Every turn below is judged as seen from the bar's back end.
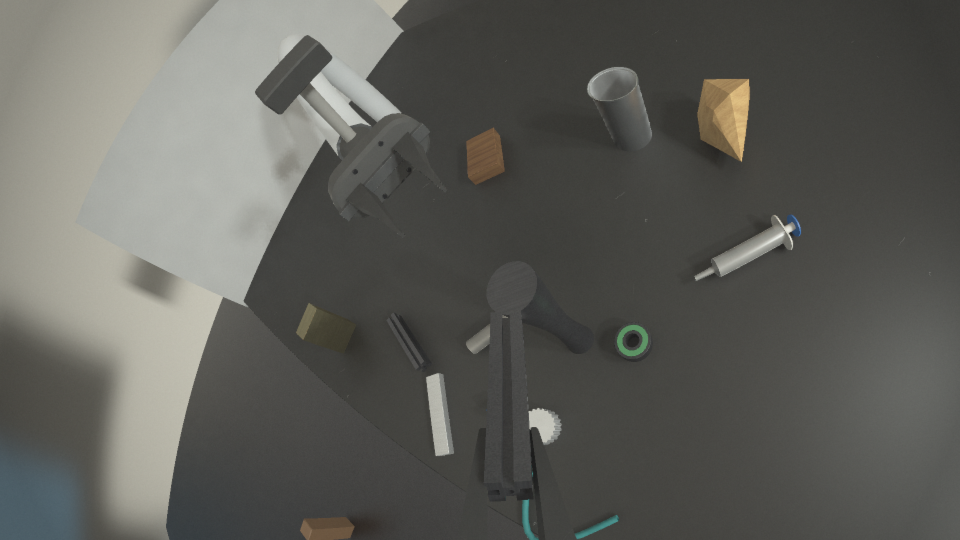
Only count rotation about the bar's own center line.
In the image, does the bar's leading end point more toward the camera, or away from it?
away
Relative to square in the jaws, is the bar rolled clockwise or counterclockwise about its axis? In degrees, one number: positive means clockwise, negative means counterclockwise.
-9
